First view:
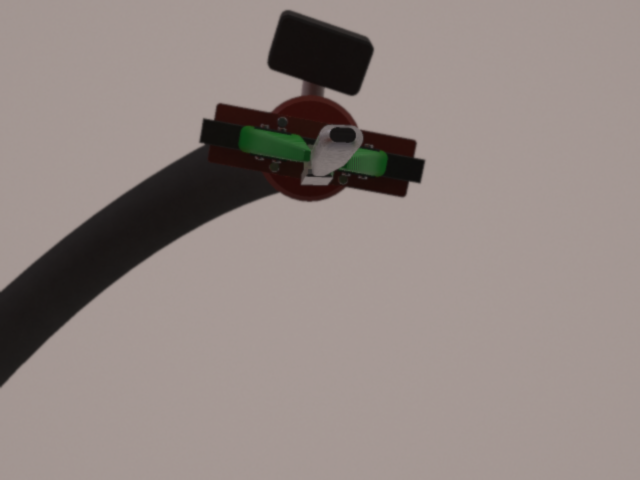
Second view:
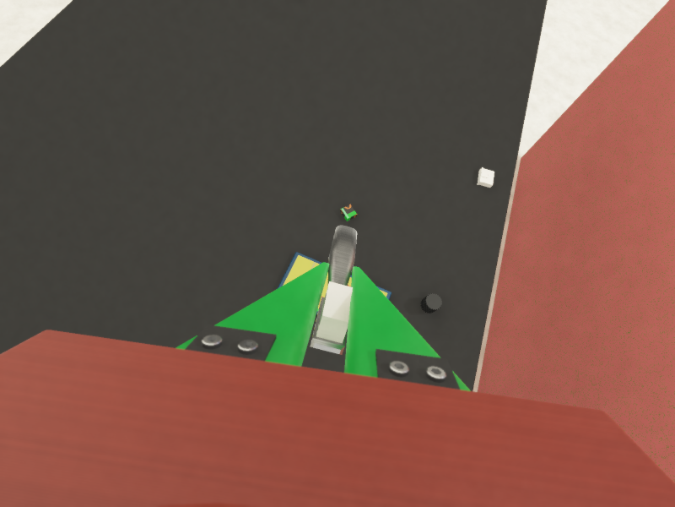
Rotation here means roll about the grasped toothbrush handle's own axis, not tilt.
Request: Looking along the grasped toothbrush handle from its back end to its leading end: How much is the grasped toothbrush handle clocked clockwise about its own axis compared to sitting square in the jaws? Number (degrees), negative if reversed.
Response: 8.4

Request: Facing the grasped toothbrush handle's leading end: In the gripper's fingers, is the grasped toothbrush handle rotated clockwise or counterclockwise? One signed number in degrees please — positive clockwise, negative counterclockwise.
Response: -8.4
